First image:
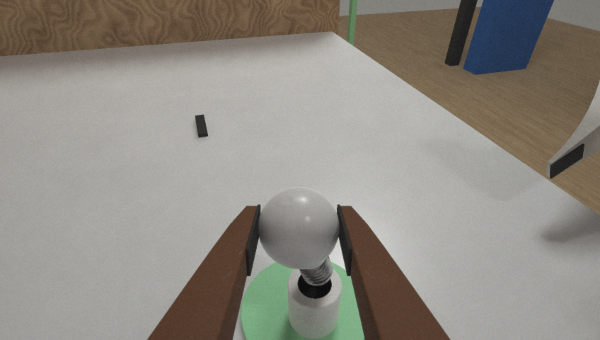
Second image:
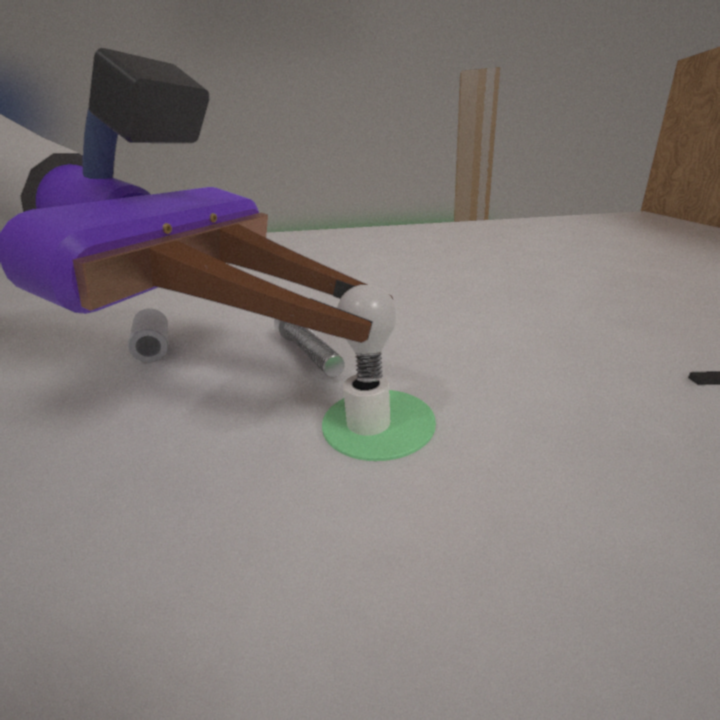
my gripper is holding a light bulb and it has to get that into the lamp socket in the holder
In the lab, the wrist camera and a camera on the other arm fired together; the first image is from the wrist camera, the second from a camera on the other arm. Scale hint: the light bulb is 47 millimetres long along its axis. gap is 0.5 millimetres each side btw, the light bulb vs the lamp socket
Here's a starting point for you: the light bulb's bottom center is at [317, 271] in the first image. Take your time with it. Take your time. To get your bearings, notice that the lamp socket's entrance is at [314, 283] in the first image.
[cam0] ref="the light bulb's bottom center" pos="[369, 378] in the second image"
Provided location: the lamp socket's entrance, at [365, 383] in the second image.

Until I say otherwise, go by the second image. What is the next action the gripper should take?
Tilt the light bulb's upper end 16° toward the camera, pivoting on its bottom. Move the light bulb 2.1 mm left and 2.3 mm away from the camera. Then guide it straight in.
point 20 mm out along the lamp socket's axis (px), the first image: [316, 253]
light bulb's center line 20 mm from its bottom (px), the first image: [306, 245]
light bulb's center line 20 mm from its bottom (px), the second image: [367, 339]
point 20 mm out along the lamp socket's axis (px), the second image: [363, 348]
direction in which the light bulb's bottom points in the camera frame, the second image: [0.06, 0.98, 0.19]
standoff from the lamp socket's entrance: 4.3 mm
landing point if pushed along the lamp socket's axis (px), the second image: [370, 385]
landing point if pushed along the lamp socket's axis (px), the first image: [317, 277]
